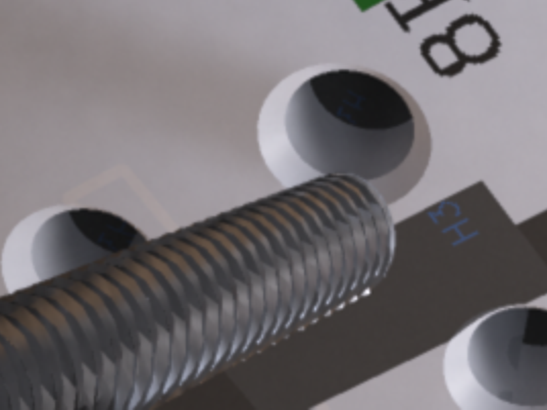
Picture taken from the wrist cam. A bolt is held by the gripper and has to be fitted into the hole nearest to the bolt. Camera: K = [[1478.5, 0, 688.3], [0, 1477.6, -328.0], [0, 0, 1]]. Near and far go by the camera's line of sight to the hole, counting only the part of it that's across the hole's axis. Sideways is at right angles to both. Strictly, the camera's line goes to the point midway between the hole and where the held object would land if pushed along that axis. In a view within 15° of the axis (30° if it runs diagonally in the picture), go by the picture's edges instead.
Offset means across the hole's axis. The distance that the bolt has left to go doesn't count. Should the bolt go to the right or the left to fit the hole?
It should go to the left.

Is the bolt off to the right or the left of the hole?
It's off to the right.

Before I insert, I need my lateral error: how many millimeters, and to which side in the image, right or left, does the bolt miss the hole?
2 mm, right

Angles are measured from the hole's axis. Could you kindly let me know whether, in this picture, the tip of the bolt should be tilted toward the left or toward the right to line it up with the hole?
The tip should be tilted toward the left.

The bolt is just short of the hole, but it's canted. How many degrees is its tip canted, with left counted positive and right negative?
-26°

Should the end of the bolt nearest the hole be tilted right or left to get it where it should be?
left

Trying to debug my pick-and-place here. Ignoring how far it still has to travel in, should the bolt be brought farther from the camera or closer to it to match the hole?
Farther

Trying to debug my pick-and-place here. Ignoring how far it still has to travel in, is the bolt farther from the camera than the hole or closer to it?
Closer

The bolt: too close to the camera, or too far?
Too close

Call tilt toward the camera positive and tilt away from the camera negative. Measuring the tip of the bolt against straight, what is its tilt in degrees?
-15°

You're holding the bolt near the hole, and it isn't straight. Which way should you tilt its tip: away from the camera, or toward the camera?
toward
